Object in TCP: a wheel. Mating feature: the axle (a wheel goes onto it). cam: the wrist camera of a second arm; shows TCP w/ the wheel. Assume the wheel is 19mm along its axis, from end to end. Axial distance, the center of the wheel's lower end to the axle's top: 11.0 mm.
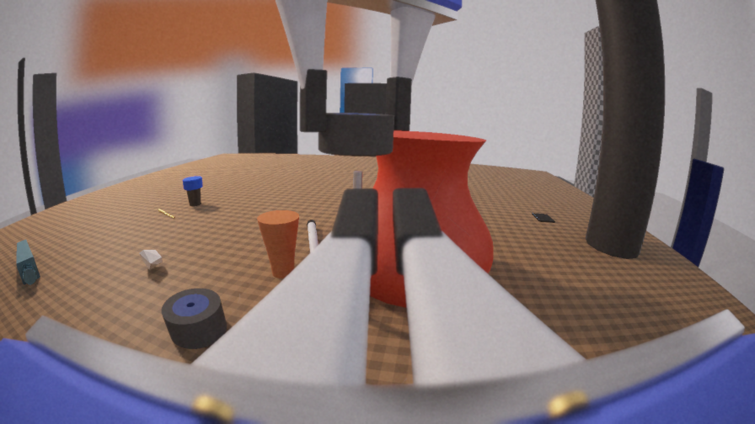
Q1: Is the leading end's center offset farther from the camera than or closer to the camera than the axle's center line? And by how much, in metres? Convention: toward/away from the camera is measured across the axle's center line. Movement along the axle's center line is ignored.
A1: Unclear from this view: probably between 0.0100 m closer and 0.0020 m farther. I'd look again from closer, or from another side.
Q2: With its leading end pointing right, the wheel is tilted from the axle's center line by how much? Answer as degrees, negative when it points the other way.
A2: -1
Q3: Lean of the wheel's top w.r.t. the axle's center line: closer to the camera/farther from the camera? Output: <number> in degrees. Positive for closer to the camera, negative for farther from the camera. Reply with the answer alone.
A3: +1
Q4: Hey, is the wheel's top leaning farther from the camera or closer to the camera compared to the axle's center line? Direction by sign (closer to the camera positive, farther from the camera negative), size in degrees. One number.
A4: +1
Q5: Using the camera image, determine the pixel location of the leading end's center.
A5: (355, 150)
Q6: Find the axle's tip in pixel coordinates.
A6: (357, 171)
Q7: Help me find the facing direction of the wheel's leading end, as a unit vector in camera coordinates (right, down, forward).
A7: [-0.04, 0.94, 0.33]
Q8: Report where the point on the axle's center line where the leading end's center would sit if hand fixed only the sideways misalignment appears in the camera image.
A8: (358, 150)
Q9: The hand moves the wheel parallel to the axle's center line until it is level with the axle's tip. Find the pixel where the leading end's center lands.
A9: (355, 171)
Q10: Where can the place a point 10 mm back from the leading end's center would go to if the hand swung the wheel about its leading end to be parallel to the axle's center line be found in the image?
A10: (355, 131)
